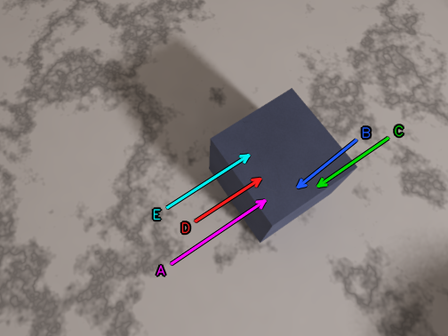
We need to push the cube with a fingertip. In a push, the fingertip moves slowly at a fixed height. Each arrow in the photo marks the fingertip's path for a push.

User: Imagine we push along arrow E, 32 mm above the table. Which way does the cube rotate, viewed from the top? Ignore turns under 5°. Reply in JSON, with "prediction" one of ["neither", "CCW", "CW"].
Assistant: {"prediction": "CW"}
